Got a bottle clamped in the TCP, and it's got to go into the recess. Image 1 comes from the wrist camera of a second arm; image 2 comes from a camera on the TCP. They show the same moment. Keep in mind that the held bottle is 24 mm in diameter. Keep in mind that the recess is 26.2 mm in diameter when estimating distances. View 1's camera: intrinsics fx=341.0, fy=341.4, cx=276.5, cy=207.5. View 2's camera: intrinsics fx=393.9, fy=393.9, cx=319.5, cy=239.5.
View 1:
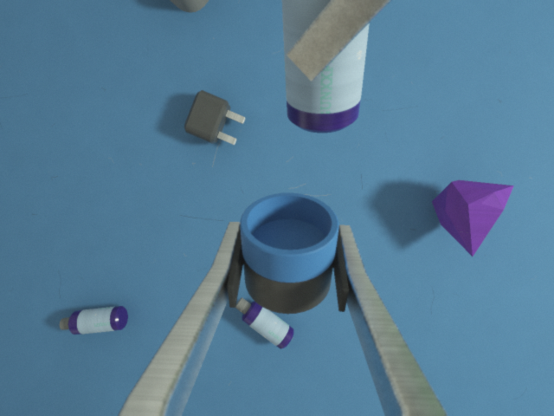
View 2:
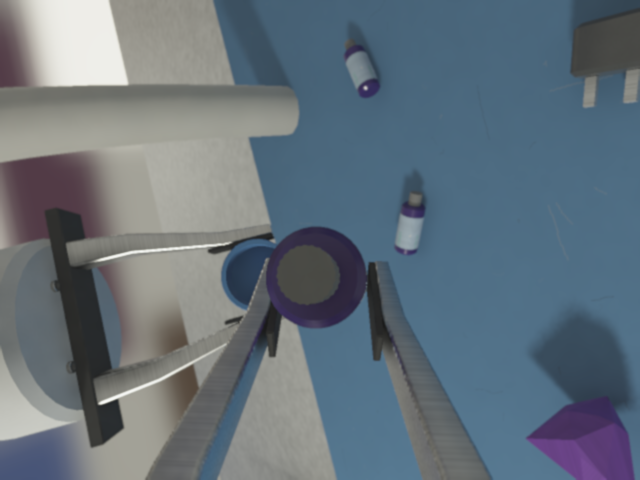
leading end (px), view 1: x=322, y=117
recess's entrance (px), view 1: x=289, y=220
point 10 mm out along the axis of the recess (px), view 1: x=290, y=193
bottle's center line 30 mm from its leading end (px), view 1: x=325, y=20
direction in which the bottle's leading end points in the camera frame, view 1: [0.06, 0.73, 0.68]
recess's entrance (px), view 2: x=257, y=275
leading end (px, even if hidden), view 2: x=334, y=281
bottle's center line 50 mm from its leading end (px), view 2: x=315, y=276
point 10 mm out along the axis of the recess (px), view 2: x=252, y=275
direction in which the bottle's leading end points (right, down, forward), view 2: [0.12, 0.12, 0.98]
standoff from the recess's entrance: 20.9 mm
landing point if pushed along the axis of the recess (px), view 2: x=333, y=280
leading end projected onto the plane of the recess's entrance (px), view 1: x=317, y=170

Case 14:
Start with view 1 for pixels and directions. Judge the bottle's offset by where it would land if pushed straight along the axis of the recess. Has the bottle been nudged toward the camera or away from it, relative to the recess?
Away from it

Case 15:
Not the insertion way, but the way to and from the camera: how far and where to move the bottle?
30.5 mm closer to the camera

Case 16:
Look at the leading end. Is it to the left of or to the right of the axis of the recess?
right

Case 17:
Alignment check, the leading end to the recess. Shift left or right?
left

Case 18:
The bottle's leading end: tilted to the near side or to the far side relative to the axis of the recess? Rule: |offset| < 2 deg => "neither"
far side

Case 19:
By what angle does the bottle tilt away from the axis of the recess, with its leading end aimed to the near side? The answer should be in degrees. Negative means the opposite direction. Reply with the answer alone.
-6

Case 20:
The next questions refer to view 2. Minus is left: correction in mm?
-31.7 mm

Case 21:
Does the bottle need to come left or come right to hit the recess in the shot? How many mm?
Left, 31.7 mm
